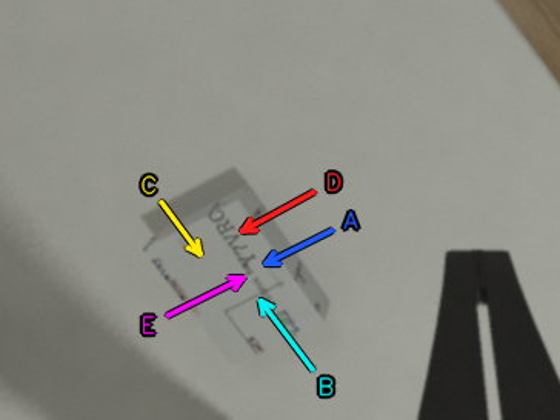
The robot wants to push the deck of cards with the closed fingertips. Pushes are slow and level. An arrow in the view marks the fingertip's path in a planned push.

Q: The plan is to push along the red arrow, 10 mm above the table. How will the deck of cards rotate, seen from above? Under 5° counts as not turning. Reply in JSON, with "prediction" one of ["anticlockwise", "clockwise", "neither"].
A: {"prediction": "anticlockwise"}

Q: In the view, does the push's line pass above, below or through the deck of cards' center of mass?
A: Above it

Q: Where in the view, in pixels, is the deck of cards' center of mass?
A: (240, 276)

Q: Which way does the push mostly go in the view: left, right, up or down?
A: left

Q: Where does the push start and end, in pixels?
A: From (313, 192) to (242, 230)
